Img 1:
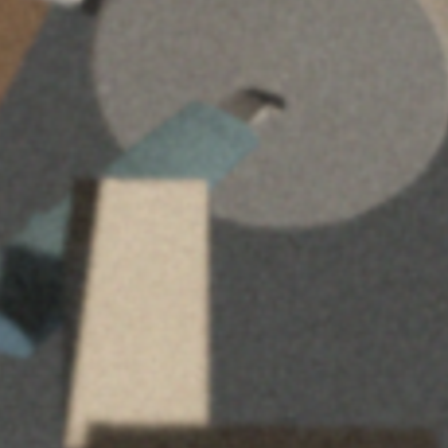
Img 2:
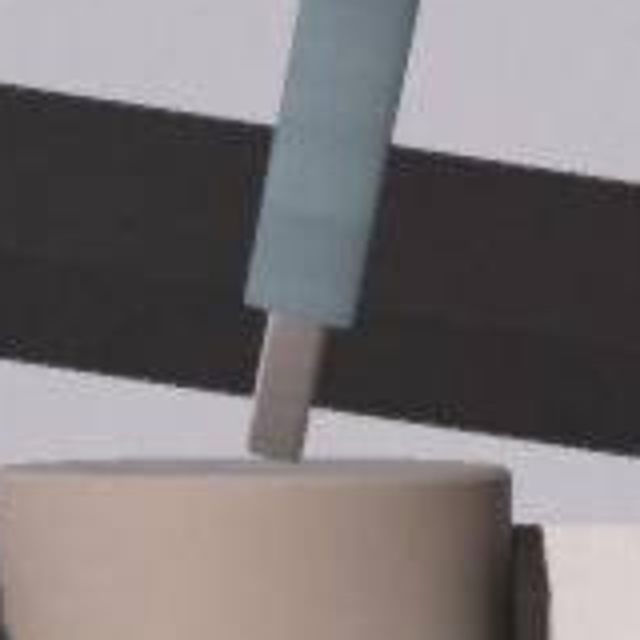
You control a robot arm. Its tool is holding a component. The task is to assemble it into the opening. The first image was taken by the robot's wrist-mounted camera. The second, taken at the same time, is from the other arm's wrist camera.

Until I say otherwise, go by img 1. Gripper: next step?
Tilt the component's back end 10.5° right and 18.1° farther from the camera, pivoting on its tip. Turn it 5.7° counterclockwise, as seen from its back end. Shift the component 1.1 mm right. Then guide it straight in.
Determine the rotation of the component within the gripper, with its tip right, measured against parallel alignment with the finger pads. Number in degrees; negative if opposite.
15.1
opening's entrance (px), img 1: (263, 98)
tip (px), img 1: (250, 101)
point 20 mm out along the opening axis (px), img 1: (231, 224)
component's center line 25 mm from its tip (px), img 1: (175, 164)
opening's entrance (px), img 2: (255, 464)
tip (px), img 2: (271, 456)
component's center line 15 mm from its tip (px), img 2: (313, 236)
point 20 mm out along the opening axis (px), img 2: (253, 155)
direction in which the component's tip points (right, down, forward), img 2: [-0.20, 0.91, 0.36]
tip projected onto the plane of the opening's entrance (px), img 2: (271, 464)
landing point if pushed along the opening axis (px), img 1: (251, 98)
